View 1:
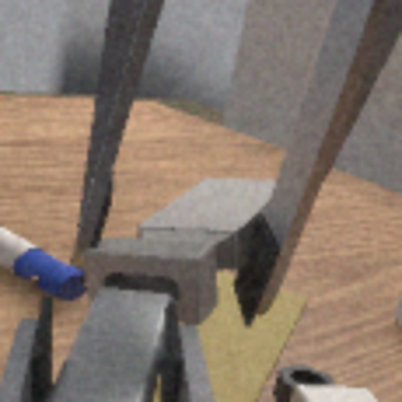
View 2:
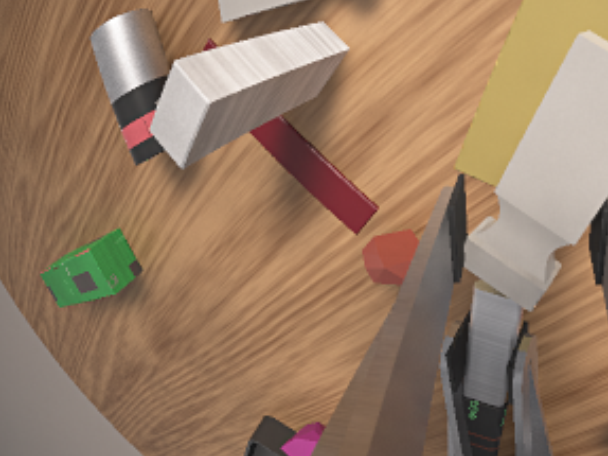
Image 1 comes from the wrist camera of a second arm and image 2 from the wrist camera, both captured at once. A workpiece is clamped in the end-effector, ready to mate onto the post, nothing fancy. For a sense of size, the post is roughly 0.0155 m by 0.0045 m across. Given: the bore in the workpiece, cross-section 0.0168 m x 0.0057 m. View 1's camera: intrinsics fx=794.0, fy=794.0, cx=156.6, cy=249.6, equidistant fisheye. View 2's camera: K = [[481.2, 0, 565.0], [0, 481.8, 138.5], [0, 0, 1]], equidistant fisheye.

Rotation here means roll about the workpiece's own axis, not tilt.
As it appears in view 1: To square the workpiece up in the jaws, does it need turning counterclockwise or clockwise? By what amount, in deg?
clockwise, 24°

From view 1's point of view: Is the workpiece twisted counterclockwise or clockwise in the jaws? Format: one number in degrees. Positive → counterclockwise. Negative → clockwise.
24

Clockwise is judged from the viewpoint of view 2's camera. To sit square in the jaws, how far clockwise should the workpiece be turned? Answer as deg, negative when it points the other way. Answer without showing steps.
-24

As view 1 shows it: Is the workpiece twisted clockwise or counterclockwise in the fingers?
counterclockwise
